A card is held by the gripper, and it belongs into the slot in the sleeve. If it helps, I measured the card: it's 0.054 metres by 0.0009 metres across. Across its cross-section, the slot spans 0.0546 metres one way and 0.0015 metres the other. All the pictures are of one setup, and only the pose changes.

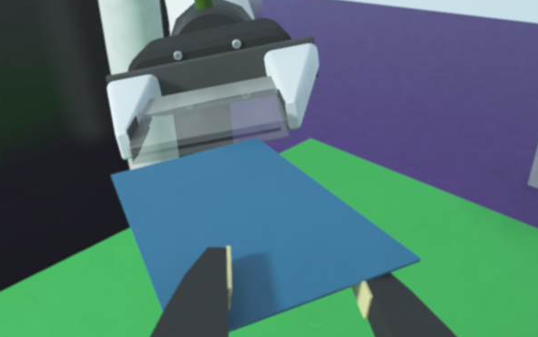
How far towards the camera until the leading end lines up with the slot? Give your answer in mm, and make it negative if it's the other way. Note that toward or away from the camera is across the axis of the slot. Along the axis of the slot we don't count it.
2.7

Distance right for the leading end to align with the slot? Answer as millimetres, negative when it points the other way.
6.9

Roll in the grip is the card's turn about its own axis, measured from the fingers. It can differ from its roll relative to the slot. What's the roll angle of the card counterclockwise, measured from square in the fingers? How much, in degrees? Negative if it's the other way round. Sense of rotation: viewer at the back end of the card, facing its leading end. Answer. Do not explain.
12

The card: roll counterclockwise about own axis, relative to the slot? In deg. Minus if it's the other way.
-4
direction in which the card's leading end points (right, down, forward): [-0.35, -0.34, 0.87]

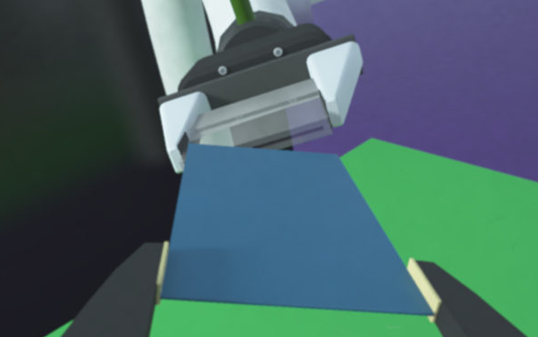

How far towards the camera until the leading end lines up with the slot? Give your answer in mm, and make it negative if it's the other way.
-3.3

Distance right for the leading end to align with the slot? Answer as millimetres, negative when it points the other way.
-3.5

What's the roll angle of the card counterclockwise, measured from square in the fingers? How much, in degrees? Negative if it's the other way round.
0

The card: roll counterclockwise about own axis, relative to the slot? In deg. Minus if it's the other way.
-24
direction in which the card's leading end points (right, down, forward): [-0.01, -0.38, 0.92]
